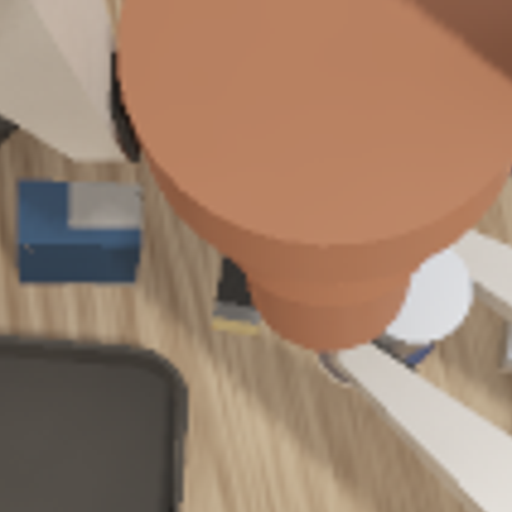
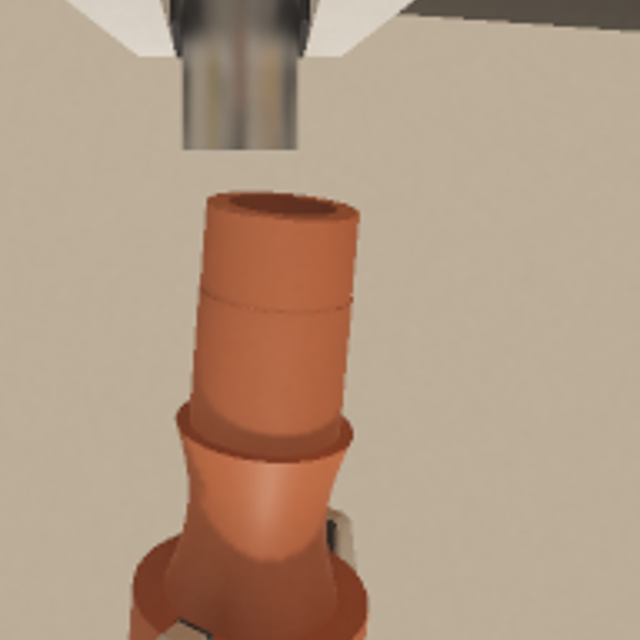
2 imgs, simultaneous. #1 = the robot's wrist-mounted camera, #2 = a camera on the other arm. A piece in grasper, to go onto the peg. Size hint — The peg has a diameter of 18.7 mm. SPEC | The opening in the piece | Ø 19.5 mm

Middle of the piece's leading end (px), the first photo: [329, 273]
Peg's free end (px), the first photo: [418, 289]
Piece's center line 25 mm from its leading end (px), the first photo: [329, 227]
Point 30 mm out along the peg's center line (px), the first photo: [446, 264]
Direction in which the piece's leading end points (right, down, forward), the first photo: [-0.01, 0.24, 0.97]
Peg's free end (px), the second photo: [239, 150]
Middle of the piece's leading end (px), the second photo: [283, 204]
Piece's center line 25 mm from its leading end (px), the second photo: [271, 341]
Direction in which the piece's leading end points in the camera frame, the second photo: [0.08, -0.99, -0.11]
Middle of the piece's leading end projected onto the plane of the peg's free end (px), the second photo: [283, 152]
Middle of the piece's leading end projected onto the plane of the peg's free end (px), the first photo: [325, 280]

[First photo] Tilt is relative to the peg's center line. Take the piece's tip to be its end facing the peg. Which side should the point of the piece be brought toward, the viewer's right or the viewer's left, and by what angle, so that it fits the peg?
The viewer's left, 4°

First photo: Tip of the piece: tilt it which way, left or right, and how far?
4° to the left

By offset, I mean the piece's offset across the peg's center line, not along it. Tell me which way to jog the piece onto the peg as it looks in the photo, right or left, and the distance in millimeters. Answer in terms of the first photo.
Right, 16 millimeters

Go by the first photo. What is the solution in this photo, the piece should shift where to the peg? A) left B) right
B

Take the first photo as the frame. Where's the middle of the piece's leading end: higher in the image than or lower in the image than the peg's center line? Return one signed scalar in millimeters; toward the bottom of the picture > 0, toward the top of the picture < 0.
-1

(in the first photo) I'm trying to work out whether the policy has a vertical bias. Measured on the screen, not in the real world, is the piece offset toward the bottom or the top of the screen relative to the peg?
Top

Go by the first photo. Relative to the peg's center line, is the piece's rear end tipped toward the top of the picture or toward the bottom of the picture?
Up

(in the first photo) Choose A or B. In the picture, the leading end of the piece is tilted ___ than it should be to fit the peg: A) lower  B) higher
A
